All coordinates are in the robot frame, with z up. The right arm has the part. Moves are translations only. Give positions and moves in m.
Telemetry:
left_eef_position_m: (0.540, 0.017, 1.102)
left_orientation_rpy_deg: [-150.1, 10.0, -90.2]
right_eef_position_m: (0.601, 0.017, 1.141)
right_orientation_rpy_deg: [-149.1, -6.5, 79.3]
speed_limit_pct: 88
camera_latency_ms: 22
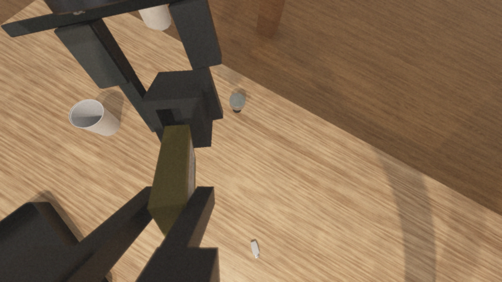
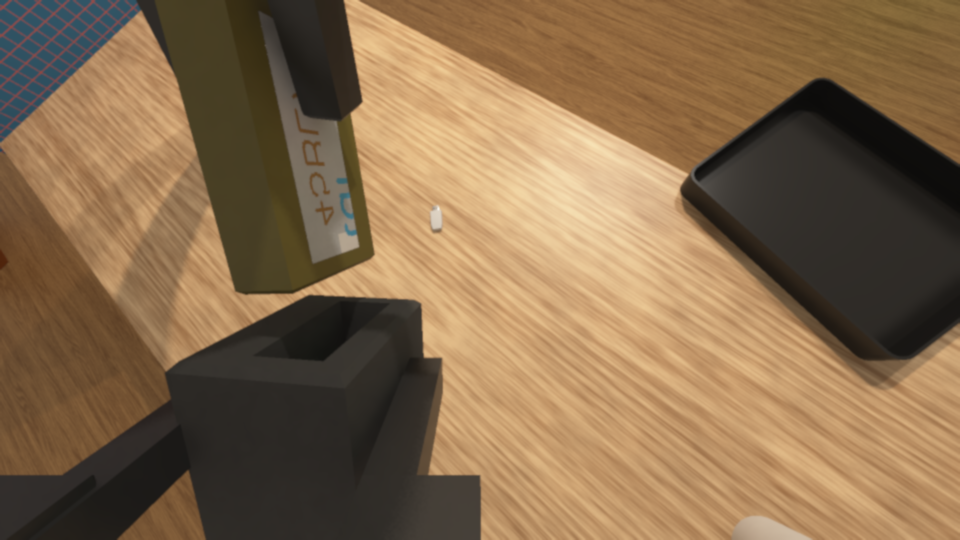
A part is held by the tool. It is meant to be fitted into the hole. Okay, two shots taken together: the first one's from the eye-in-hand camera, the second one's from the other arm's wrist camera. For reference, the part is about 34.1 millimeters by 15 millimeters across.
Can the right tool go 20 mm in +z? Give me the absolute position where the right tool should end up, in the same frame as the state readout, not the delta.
(0.601, 0.017, 1.161)
